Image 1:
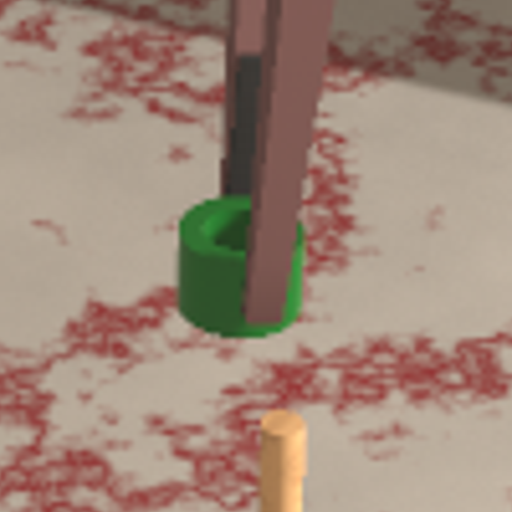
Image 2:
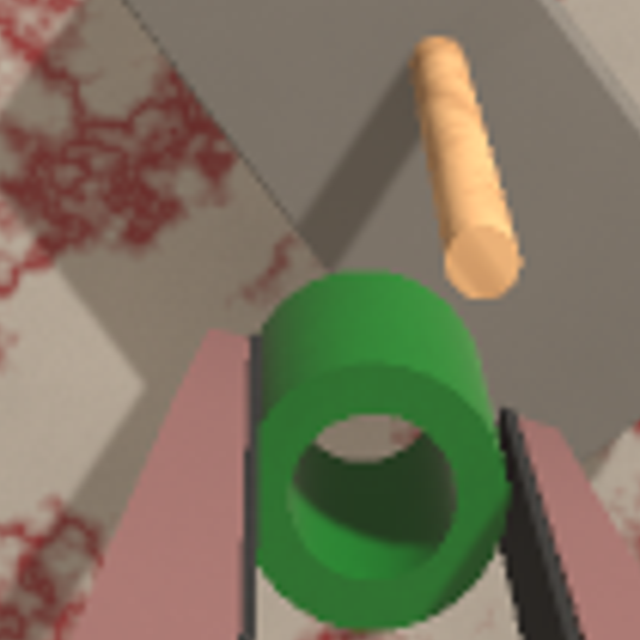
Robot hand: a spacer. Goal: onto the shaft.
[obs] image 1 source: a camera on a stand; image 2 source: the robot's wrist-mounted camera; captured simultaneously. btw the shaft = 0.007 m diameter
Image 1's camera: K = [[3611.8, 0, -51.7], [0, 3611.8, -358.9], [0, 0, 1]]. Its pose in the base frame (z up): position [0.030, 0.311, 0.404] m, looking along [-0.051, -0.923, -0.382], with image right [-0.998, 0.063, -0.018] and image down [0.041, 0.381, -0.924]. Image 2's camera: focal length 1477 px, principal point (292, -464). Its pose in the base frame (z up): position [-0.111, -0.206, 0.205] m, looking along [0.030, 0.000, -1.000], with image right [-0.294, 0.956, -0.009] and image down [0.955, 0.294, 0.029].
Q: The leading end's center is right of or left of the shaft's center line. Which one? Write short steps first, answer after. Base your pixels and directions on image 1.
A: Leading end at (238, 304), shaft at (282, 423)
Gap along the axis ≈ 15.6 mm
Pushed straight on, it lands at (237, 386)
Its miss has a component of 45.7 px left
Scale that way ≈ 6.25 px/mm
Offset = 45.7 / 6.25 = 7.3 mm
Final answer: left

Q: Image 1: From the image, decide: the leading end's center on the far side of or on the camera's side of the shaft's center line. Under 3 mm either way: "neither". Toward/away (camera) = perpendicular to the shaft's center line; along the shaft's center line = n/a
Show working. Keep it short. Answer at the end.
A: Image 1: leading end at (238, 304), shaft at (282, 423)
Image 2: leading end at (363, 386), shaft at (482, 262)
Let g be the gap along the axis, d the offset away from image 1's camera, and s the offset to the right in image 1
s ≈ -7.3 mm
In image 1 it looks 18.2 mm out along the axis: 0.82 g + 0.57 d = 18.2
In image 2 it looks 7.1 mm out along the axis: 0.48 g - 0.55 d - 0.69 s = 7.1
Solving: g = 15.4 mm, d = 9.7 mm
Final answer: far side
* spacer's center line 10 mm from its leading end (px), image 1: (240, 251)
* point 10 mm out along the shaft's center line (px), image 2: (496, 322)
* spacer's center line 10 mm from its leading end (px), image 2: (370, 462)
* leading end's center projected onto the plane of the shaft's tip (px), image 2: (357, 287)
